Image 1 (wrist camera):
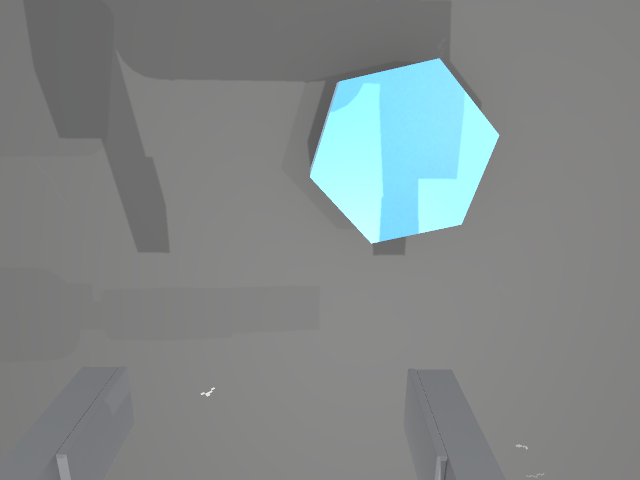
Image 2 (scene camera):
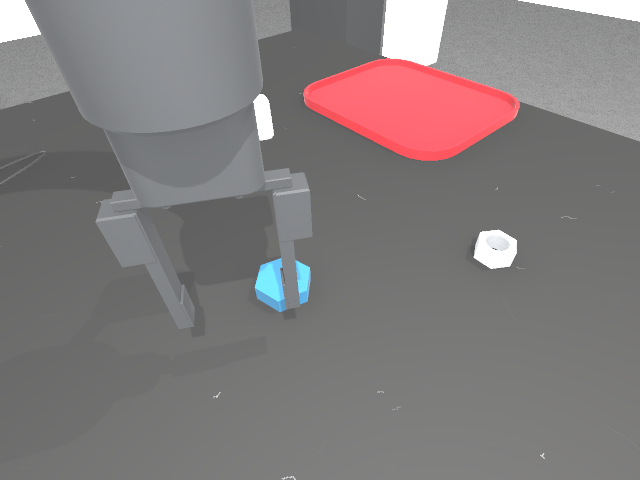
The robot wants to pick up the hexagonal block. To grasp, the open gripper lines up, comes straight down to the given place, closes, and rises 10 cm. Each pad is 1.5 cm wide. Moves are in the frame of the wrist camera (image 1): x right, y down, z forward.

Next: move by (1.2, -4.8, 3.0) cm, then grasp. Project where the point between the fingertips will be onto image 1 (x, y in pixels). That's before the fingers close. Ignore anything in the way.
(321, 195)

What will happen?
A finger hits the hexagonal block on the way in.

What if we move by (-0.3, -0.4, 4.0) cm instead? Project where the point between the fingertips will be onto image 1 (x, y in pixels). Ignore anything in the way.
(272, 340)

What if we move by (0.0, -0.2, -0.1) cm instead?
(268, 389)

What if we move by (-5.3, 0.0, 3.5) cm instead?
(107, 357)
